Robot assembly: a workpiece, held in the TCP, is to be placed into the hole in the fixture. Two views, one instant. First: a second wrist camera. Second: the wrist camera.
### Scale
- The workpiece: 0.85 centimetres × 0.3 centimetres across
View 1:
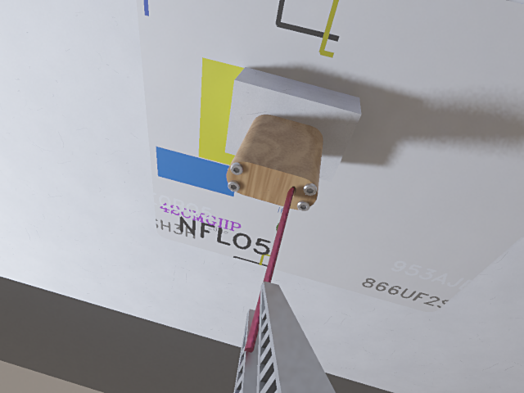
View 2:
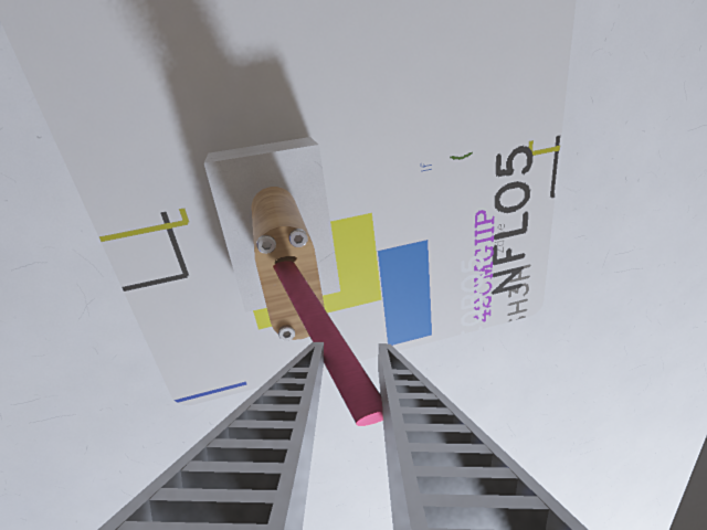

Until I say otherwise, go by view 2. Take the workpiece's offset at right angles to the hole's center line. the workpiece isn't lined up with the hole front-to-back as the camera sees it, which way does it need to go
forward, toward the camera
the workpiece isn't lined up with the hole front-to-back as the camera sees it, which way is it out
back, away from the camera
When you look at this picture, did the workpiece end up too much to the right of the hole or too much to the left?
left
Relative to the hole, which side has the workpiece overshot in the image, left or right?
Left
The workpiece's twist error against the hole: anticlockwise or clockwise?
The twist error is clockwise.
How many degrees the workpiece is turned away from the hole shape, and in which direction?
7° clockwise
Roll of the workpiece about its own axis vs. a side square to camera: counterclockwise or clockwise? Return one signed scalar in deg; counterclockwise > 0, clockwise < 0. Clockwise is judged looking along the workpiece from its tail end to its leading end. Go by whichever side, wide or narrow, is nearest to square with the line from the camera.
-24
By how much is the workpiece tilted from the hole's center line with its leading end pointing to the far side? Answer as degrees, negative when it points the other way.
-1
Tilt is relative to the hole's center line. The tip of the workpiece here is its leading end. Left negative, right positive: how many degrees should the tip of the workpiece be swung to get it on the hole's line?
8°
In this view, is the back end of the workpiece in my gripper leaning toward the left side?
No
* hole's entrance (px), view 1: (292, 192)
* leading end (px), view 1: (290, 192)
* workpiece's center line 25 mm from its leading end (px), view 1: (281, 228)
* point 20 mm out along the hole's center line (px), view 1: (287, 216)
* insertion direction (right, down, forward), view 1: [0.21, -0.63, 0.75]
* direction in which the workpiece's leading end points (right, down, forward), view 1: [0.26, -0.72, 0.64]
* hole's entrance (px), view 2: (285, 260)
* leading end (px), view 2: (283, 265)
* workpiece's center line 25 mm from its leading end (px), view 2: (301, 295)
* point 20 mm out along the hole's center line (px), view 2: (291, 283)
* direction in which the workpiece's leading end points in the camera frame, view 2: [-0.37, -0.41, 0.83]
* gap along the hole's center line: 1.8 mm
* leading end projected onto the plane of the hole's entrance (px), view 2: (283, 263)
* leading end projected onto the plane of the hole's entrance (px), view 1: (291, 190)
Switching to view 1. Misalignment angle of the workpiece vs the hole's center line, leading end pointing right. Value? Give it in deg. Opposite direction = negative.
2
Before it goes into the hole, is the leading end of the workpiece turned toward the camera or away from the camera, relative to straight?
toward
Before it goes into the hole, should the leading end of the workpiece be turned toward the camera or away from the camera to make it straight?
away
